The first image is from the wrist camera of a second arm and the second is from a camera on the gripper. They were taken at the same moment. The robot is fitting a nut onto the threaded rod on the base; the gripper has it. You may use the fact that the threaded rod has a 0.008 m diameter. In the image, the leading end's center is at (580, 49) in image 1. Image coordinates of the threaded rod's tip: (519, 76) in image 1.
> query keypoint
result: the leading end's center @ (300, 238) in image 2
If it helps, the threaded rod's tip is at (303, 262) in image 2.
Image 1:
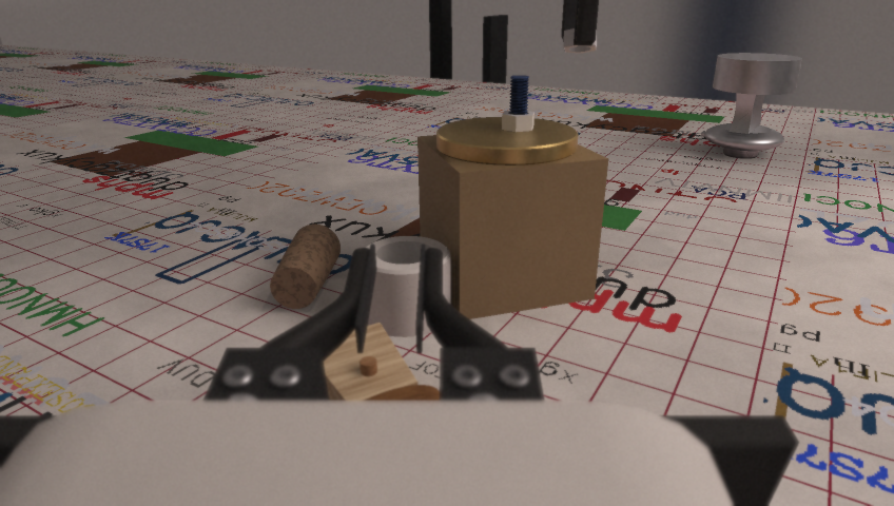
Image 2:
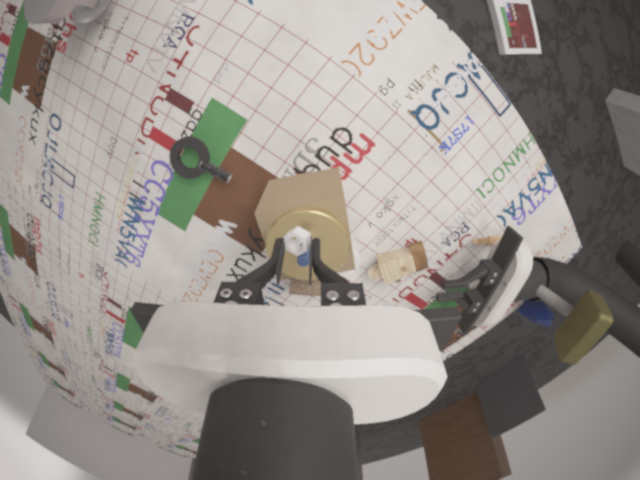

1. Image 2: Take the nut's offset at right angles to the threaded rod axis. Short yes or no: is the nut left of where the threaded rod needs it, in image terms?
Yes

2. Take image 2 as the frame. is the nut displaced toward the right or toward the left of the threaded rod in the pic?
toward the left

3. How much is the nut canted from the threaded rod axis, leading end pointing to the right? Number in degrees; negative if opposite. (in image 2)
+20

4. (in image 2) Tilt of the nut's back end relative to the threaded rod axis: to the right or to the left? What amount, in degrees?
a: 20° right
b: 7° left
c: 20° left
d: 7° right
c

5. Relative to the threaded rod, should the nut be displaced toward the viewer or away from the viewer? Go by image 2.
Away from the viewer

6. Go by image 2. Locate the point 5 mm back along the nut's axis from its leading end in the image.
(296, 242)

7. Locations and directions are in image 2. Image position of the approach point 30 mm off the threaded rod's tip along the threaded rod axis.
(300, 296)

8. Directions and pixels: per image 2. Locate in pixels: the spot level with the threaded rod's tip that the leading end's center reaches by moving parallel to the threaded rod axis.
(301, 228)

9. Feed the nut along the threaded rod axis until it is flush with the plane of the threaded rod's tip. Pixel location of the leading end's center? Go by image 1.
(578, 74)
